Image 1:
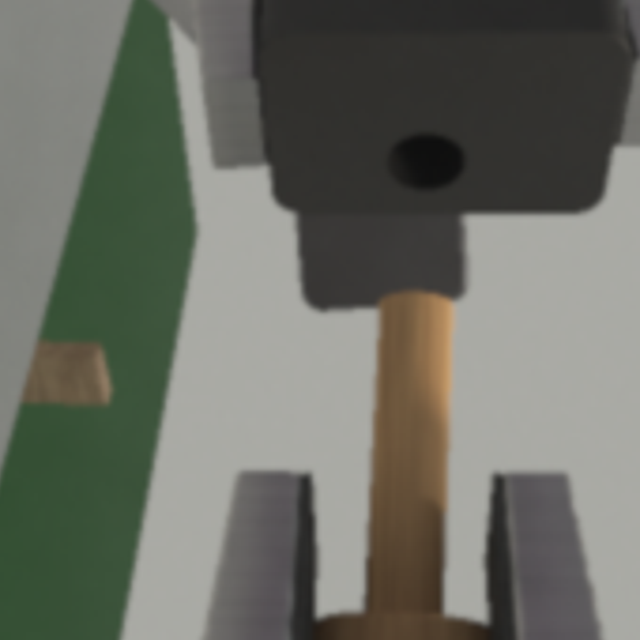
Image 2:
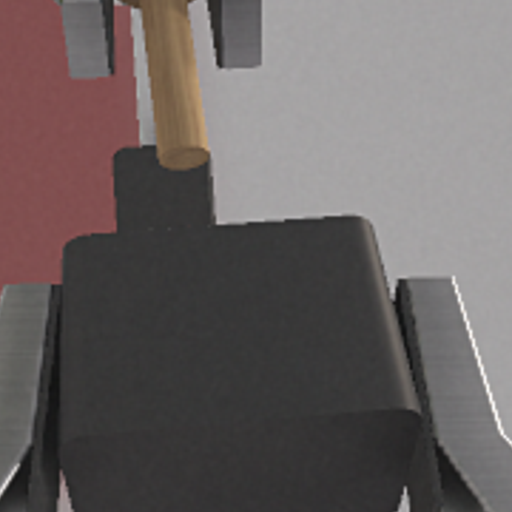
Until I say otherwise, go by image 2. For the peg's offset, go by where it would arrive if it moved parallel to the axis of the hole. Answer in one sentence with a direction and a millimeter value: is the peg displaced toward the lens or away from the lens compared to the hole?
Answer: It is displaced 3.6 mm away from the lens.

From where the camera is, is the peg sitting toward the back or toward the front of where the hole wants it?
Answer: back

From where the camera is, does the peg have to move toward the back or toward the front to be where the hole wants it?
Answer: front

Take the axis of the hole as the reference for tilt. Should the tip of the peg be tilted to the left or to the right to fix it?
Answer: The tip should be tilted to the left.

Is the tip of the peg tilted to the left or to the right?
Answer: The tip is tilted to the right.

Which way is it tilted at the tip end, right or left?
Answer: right

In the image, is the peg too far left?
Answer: Yes

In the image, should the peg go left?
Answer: No

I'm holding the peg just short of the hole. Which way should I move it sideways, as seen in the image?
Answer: Right.

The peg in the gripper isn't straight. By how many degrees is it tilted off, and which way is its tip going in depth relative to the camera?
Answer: 18°, tip away from the camera

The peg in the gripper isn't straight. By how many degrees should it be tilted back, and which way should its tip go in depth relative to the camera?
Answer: 18°, tip toward the camera

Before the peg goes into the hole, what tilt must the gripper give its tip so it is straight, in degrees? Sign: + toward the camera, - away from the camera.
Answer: +18°
